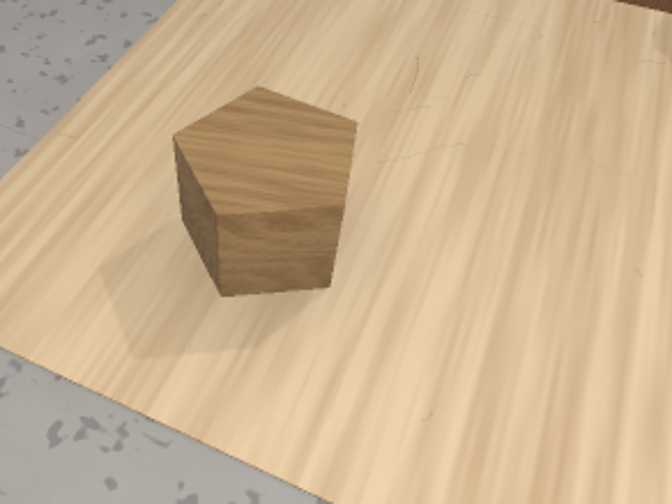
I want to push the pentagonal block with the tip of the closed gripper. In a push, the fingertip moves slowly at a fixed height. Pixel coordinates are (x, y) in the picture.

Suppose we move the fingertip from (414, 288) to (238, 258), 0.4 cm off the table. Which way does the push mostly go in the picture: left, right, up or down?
left

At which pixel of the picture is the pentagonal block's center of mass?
(268, 194)

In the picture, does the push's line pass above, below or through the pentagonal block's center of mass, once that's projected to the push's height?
Below it

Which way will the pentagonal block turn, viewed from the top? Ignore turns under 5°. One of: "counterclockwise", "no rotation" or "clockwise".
clockwise
